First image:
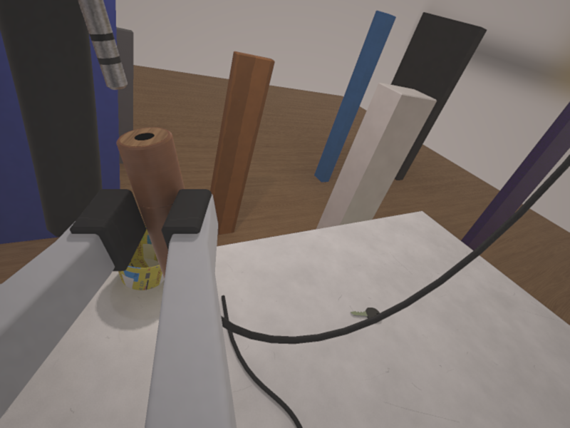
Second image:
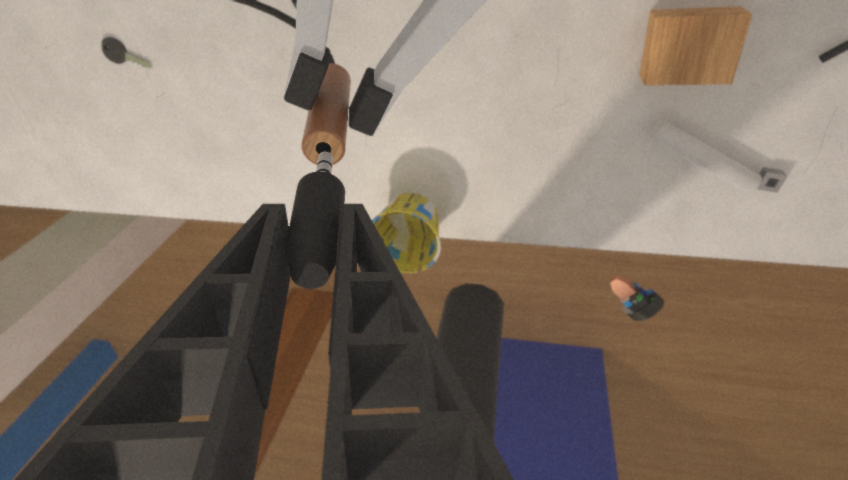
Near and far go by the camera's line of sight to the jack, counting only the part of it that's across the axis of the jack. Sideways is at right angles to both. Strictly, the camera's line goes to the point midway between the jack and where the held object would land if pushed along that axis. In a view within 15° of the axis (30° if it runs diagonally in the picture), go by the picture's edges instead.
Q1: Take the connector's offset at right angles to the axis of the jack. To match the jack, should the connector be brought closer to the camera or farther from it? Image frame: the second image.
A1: Farther

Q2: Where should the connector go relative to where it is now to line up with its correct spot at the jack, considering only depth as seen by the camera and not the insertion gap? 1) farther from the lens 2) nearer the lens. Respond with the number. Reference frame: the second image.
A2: 1

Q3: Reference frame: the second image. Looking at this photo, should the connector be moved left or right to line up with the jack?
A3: It should be moved left.
